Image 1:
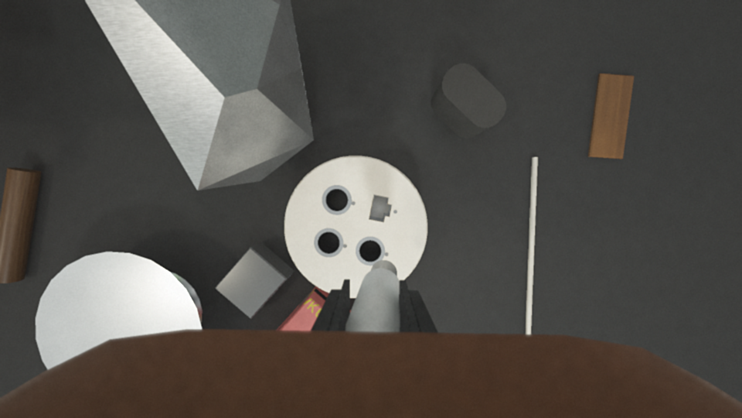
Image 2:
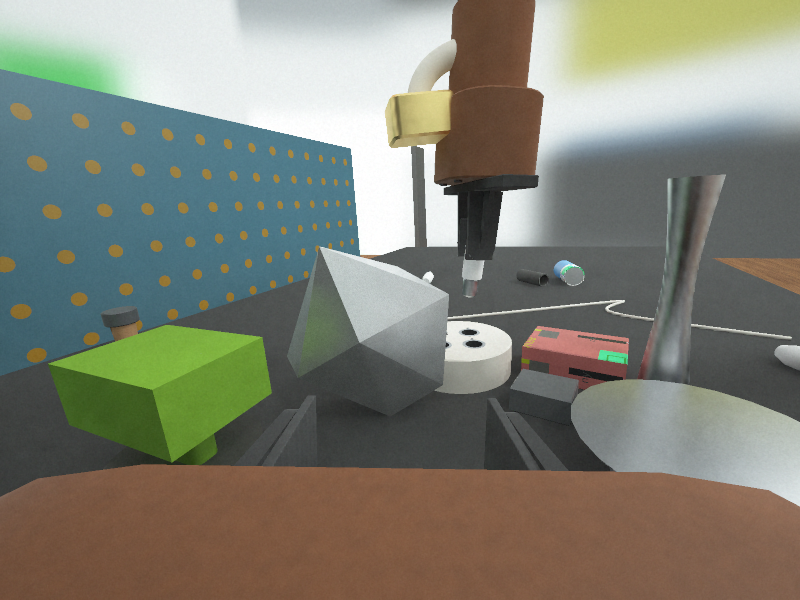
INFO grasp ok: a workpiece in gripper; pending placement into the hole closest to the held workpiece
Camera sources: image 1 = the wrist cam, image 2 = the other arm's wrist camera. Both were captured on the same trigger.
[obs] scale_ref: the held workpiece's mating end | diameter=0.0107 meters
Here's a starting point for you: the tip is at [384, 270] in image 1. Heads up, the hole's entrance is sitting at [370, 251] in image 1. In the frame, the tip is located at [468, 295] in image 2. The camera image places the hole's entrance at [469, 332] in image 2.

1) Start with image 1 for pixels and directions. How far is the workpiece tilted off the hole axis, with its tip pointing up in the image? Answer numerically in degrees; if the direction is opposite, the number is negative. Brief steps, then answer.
Tip at [384, 270]
30 mm back along its center line: [376, 313]
If it were straight, that would be at [387, 303]
The difference has a component of 10.2 px down in the image
At about 3.35 px/mm, that's 10.2 / 3.35 = 3.0 mm
Its tail end leans asin(3.0 / 30) = 6° that way, so its tip points up in the image
So: 6
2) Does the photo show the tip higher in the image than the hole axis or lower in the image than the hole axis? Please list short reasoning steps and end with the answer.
Tip at [384, 270], hole at [370, 251]
Gap along the axis ≈ 25.8 mm
Pushed straight in, it lands at [382, 255]
Its miss has a component of 4.0 px down in the image
Scale that way ≈ 1.93 px/mm
Offset = 4.0 / 1.93 = 2.1 mm
So: Lower
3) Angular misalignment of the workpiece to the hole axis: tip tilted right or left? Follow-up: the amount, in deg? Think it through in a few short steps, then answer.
Tip at [384, 270]
30 mm back along its center line: [376, 313]
If it were straight, that would be at [387, 303]
The difference has a component of 11.7 px left
At about 3.45 px/mm, that's 11.7 / 3.45 = 3.4 mm
Its tail end leans asin(3.4 / 30) = 7° that way, so its tip points right
So: 7 degrees right
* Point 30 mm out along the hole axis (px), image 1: [368, 269]
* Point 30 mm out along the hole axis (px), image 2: [469, 292]
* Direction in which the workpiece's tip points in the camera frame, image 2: [-0.06, 0.93, 0.36]
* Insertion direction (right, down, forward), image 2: [0.05, 0.96, 0.26]
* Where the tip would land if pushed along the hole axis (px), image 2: [469, 329]
